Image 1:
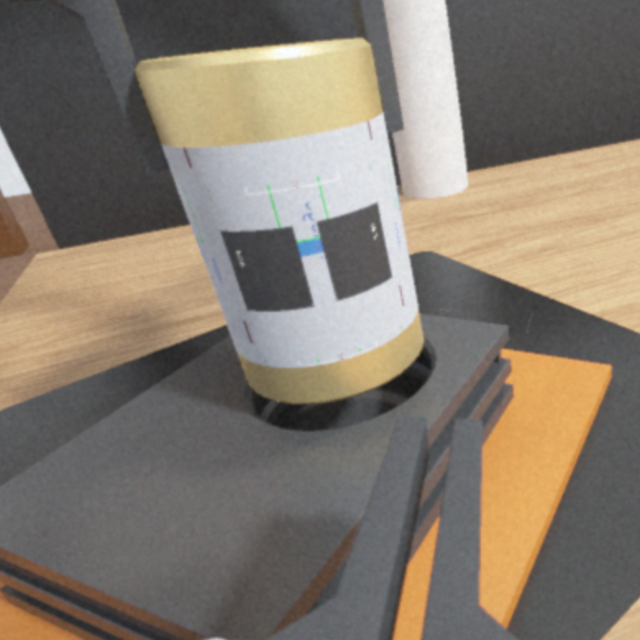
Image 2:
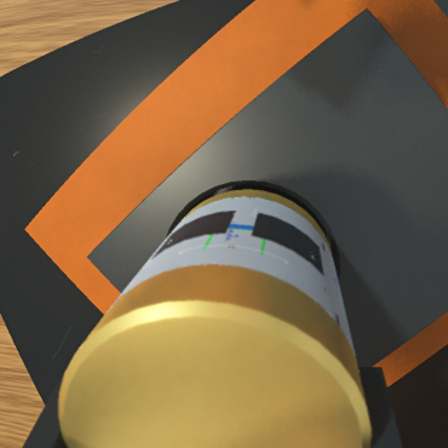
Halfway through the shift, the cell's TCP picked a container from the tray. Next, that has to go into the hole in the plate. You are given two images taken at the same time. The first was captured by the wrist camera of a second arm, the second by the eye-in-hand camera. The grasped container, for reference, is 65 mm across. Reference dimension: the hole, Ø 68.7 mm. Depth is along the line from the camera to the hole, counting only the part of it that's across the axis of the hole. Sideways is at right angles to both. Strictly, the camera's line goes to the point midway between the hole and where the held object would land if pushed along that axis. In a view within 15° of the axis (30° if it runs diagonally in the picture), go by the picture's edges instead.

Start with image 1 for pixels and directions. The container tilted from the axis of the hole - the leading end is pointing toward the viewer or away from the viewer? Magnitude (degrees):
Toward, 1°
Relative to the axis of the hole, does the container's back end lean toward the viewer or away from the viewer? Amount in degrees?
Away, 1°
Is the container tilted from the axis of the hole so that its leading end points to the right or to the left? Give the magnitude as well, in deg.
0°
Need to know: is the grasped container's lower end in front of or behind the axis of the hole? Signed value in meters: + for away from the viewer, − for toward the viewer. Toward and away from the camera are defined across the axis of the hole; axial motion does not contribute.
-0.0021
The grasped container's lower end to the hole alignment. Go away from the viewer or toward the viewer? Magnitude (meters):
Away, 0.0021 m
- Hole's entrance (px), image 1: [343, 370]
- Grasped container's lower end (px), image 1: [338, 355]
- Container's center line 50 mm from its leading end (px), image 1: [305, 229]
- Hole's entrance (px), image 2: [249, 270]
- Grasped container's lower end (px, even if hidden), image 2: [249, 271]
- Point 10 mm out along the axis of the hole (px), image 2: [247, 278]
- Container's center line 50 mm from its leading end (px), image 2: [235, 330]
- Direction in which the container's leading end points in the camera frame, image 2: [0.02, -0.37, 0.93]
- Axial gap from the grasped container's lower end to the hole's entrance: 0.0078 m
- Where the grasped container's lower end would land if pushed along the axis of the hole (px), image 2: [250, 265]
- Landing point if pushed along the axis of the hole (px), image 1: [343, 372]
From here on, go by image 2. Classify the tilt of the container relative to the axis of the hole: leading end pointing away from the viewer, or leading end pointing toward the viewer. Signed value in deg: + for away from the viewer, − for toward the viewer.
-1
